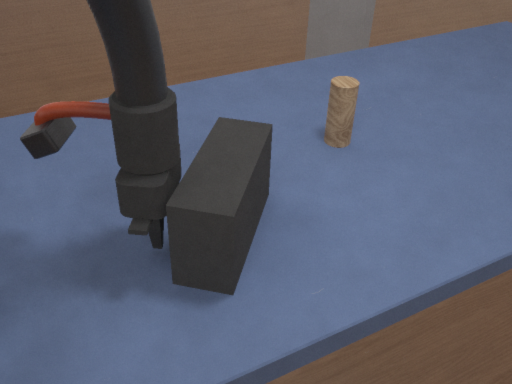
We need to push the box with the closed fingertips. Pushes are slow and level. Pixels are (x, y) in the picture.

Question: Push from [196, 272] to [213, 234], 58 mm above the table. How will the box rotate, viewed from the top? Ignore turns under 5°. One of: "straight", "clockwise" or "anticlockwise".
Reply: straight
